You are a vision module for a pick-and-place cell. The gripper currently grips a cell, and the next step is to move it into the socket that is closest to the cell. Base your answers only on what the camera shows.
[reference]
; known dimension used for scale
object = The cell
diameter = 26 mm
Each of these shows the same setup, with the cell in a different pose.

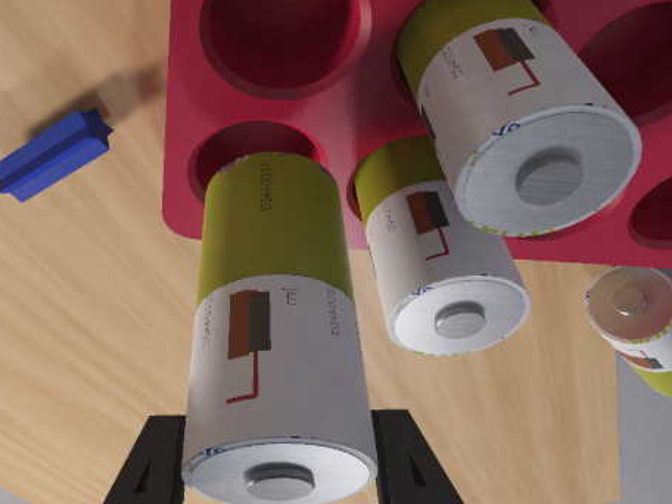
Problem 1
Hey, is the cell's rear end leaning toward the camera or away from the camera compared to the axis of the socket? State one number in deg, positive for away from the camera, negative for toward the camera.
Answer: 1.8

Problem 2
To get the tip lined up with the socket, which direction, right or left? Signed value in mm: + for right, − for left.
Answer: -3

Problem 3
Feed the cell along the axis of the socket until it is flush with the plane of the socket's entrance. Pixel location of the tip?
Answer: (269, 153)

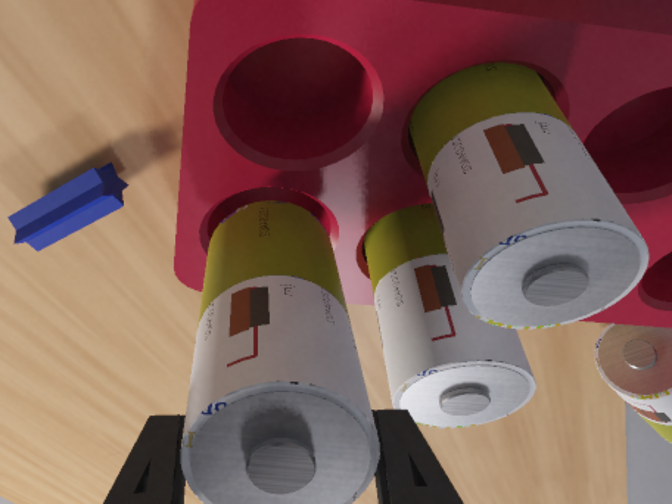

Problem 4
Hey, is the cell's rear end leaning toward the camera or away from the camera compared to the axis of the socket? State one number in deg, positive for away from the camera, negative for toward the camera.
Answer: -19.4

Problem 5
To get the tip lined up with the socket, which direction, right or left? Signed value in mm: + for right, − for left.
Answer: 0

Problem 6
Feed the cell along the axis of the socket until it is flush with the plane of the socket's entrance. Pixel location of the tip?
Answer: (269, 227)

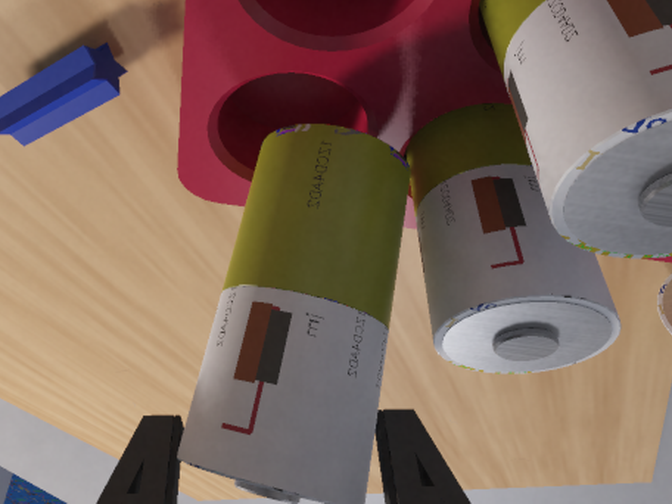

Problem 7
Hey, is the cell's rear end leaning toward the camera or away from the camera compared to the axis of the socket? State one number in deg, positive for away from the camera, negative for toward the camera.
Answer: 14.5

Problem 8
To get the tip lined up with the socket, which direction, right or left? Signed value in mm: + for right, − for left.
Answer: -8

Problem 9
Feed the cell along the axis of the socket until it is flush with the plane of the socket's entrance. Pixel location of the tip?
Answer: (333, 135)

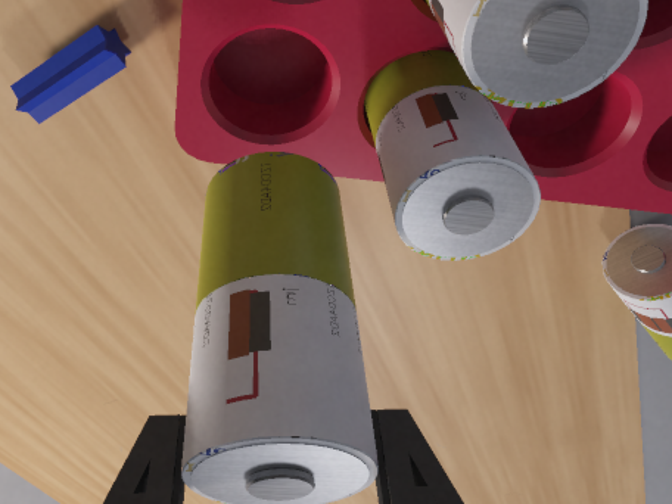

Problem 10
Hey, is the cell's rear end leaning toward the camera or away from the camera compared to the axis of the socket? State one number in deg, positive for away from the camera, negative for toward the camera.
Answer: 5.4

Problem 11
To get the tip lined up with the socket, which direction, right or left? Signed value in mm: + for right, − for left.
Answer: 0

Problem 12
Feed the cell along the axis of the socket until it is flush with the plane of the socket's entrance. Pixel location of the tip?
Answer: (271, 121)

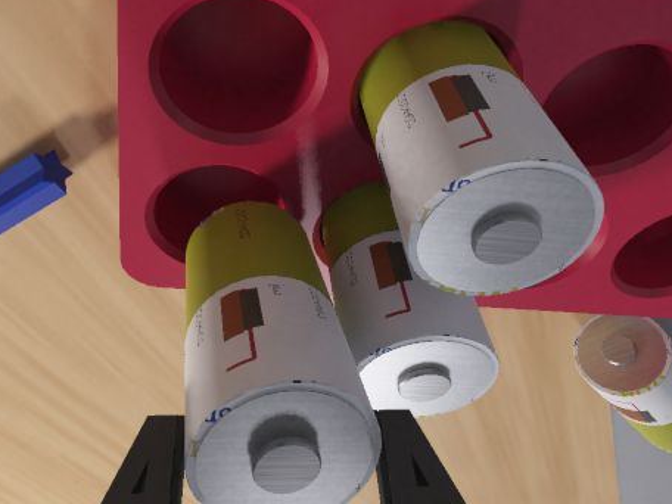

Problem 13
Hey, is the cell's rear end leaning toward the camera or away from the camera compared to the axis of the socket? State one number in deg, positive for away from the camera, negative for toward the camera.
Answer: -16.4

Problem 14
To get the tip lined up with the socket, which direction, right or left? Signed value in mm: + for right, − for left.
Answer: -6

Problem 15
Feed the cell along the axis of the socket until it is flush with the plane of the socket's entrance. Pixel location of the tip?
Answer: (248, 237)

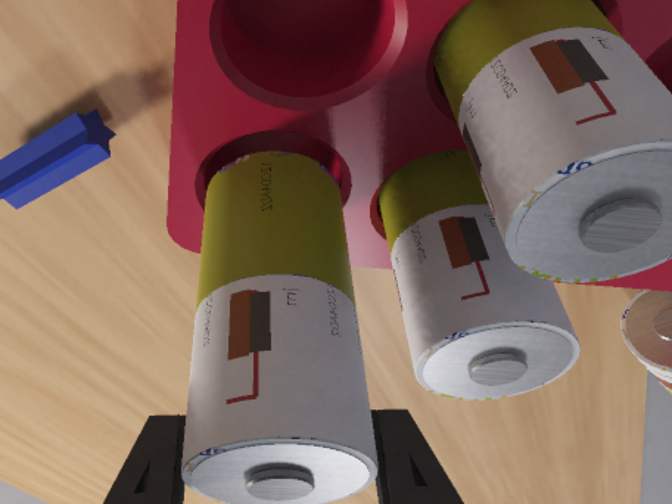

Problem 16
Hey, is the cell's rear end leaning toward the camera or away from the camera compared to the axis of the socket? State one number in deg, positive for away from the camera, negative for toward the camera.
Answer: 0.2

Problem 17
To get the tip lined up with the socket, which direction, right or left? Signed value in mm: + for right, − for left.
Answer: 0

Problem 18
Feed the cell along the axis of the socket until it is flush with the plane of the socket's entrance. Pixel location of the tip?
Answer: (273, 188)

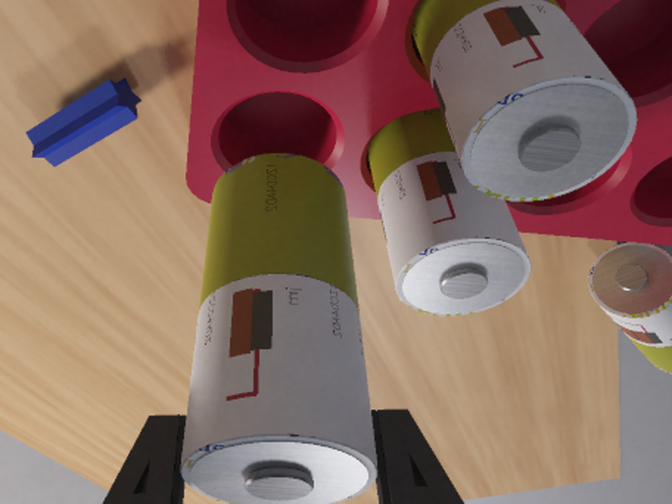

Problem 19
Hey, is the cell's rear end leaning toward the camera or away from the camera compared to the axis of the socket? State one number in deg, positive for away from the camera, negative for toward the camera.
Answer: -0.6

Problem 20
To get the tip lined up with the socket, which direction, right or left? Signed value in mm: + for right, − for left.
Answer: 0

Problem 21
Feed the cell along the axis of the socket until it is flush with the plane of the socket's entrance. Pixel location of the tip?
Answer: (276, 123)

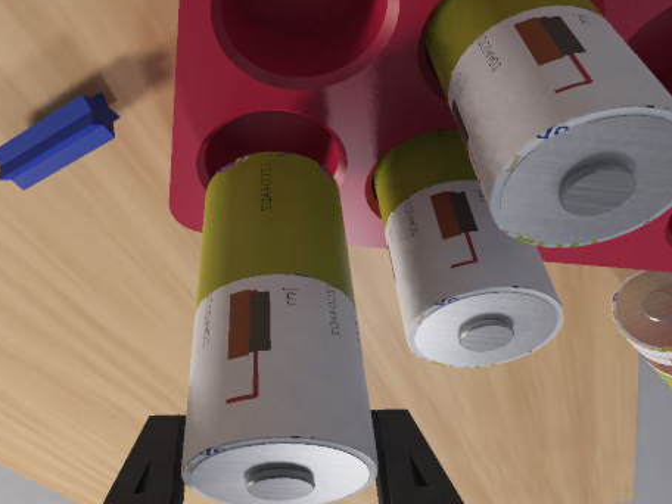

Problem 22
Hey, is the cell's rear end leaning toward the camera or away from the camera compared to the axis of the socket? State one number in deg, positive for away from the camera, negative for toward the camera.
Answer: 0.0

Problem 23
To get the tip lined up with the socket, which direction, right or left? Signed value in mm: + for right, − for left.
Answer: 0

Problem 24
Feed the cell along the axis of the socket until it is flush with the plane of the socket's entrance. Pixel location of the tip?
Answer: (271, 167)
